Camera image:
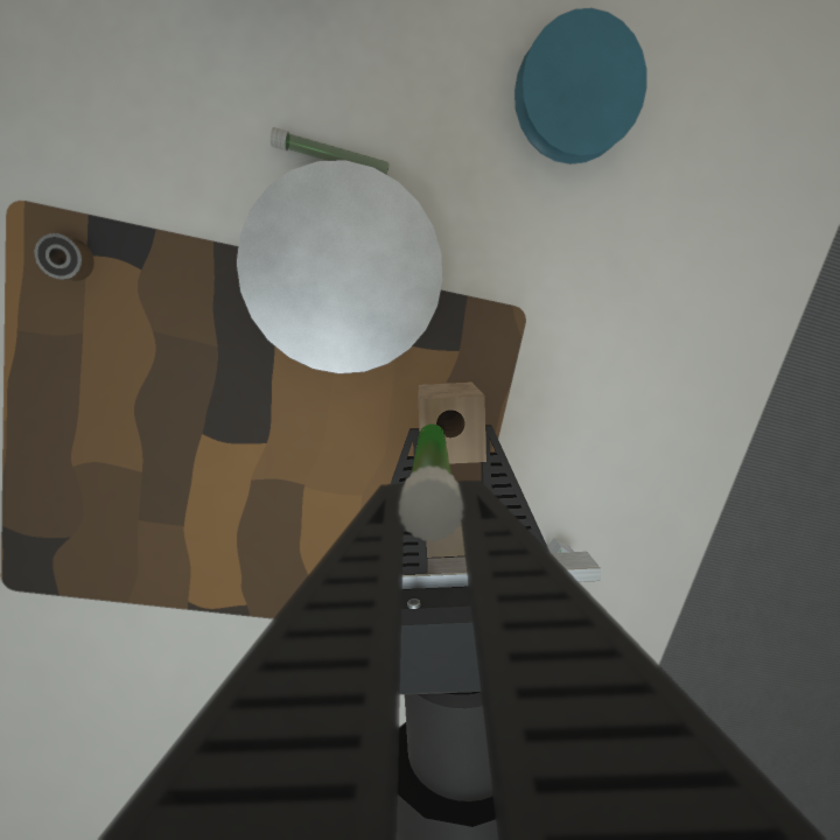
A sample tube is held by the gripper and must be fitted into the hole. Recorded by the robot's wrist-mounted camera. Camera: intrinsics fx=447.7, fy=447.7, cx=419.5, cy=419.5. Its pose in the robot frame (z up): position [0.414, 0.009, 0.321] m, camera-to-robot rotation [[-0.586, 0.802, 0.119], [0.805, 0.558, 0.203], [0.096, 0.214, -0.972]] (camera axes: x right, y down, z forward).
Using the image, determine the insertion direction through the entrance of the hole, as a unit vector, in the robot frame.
[-0.04, 0.10, -0.99]

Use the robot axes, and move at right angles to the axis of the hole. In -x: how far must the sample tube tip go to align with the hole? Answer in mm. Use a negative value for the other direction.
6

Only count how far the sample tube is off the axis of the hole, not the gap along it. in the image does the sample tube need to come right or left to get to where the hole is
right

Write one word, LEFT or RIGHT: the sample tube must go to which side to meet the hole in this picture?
RIGHT

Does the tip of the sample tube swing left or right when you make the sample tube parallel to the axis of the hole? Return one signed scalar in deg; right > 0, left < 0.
-1

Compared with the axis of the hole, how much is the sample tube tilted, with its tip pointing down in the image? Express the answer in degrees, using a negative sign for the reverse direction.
4

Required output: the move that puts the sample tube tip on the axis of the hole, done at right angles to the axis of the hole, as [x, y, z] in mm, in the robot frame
[-5.5, 4.4, 0.7]

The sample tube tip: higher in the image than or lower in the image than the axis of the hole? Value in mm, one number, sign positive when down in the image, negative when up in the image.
2

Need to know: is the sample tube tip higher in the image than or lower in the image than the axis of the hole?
Lower

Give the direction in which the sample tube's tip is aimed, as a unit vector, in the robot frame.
[-0.01, 0.15, -0.99]

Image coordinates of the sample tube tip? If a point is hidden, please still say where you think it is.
(431,436)

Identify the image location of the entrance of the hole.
(450,424)

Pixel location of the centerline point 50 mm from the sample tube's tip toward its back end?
(431,475)

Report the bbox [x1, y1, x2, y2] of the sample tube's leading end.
[420, 424, 443, 448]

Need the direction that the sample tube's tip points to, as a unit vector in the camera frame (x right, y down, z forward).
[0.03, -0.13, 0.99]

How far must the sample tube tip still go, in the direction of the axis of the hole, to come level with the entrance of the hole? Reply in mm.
Hard to tell from nearly end-on: probably 8 to 25 mm. A side view would help.

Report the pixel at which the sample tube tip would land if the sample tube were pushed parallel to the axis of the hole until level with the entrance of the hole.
(431,429)
